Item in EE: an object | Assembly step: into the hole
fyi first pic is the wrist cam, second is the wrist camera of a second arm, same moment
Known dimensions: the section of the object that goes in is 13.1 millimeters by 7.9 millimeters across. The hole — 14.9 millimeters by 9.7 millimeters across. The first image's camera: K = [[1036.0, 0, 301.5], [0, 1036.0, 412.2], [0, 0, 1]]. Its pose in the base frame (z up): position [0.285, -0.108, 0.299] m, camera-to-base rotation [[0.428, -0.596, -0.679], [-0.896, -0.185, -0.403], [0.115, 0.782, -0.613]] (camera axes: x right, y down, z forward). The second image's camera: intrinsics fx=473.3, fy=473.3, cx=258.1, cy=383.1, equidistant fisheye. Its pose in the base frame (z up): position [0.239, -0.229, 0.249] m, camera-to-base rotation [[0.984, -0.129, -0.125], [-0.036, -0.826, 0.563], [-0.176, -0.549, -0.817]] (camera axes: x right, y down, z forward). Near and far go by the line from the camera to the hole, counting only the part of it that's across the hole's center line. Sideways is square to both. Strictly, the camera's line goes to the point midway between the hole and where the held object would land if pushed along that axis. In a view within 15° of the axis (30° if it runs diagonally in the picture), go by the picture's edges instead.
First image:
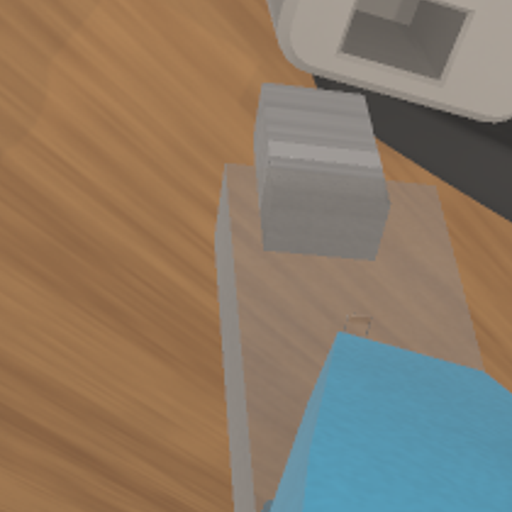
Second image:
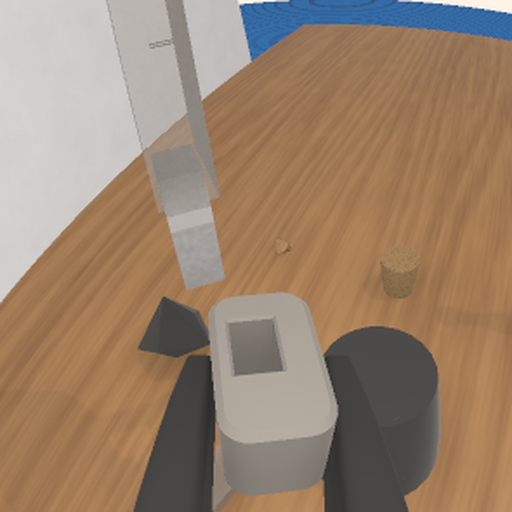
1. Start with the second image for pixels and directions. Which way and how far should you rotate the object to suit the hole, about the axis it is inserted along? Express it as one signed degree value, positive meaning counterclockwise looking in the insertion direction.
-9°

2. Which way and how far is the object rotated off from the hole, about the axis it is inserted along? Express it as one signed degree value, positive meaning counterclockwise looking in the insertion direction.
+9°

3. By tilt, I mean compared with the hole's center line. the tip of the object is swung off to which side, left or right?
right

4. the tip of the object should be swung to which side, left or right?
left

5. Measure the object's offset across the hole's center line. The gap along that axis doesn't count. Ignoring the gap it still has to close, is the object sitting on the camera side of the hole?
No

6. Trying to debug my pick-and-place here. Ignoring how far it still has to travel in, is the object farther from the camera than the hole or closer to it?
Farther

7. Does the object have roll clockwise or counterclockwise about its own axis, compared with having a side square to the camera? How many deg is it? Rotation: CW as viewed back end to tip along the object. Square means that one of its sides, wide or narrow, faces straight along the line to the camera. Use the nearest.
counterclockwise, 3°
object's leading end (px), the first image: (307, 114)
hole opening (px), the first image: (404, 34)
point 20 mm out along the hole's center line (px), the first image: (437, 97)
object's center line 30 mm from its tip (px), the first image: (331, 259)
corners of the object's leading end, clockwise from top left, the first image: (264, 82), (360, 94), (348, 145), (255, 135)
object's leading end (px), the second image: (199, 266)
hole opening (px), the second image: (254, 343)
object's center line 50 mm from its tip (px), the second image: (144, 22)
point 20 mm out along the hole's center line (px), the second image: (253, 265)
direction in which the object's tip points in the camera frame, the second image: [0.10, 0.61, 0.78]
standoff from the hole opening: 12 mm
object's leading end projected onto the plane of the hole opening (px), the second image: (204, 308)
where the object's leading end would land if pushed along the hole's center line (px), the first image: (296, 77)
